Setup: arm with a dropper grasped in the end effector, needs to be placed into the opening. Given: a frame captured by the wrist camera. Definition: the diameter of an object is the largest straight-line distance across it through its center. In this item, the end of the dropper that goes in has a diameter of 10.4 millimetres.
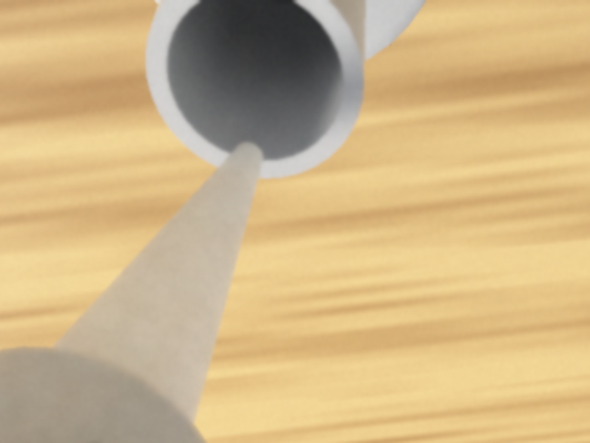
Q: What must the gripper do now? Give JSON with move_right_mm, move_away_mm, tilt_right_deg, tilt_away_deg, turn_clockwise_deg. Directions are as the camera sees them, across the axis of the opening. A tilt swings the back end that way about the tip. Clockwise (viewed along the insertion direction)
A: {"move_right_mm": -0.4, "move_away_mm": -5.1, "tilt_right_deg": 12, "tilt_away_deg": -8, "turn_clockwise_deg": 0}
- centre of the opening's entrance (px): (256, 79)
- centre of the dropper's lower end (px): (249, 154)
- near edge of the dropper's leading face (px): (251, 143)
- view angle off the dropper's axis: 38.3 deg
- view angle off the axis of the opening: 25.7 deg
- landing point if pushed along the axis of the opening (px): (251, 144)
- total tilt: 14.0 deg
